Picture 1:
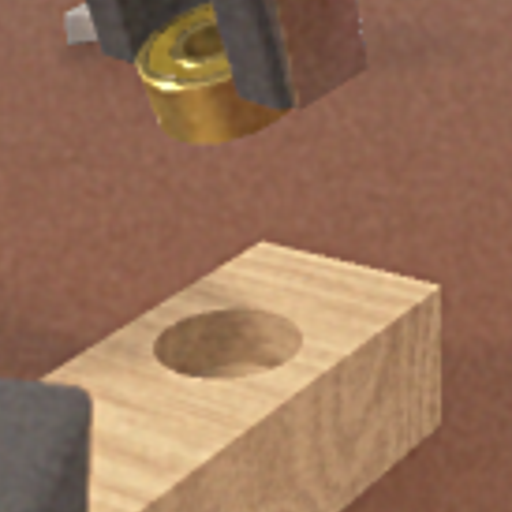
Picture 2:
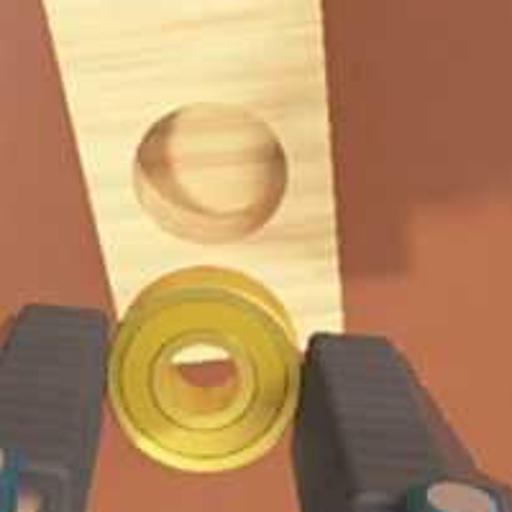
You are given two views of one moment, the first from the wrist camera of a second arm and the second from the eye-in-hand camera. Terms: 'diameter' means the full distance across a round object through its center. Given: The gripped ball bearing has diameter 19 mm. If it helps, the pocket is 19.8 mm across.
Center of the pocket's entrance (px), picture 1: x=228, y=342
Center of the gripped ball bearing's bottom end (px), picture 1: x=231, y=96
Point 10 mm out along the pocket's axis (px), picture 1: x=222, y=273
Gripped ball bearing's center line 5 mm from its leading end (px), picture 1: x=220, y=64
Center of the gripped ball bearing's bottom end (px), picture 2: x=206, y=355
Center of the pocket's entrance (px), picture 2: x=209, y=177
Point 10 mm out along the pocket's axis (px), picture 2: x=208, y=215
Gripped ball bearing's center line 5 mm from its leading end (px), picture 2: x=204, y=369
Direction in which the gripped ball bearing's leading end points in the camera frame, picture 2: [0.04, -0.34, 0.94]
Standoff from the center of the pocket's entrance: 32.7 mm
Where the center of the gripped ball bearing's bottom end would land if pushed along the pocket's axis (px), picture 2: x=211, y=206
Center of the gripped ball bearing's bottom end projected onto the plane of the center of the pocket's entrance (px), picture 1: x=248, y=330
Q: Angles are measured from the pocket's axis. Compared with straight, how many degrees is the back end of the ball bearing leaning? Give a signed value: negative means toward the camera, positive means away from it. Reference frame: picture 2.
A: -19.4°
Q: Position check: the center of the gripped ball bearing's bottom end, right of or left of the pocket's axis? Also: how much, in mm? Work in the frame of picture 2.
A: Right, 0.4 mm
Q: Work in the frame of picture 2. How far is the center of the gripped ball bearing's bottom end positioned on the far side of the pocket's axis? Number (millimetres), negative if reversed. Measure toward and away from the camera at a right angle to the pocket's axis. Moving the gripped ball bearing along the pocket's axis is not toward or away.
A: 4.0
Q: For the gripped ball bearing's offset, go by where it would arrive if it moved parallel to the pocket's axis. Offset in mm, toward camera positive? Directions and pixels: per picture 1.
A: -3.0 mm
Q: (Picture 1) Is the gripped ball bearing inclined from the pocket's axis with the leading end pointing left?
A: No
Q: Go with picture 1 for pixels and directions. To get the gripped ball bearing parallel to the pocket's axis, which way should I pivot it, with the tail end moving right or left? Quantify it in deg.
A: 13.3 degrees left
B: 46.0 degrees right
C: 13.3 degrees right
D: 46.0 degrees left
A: C
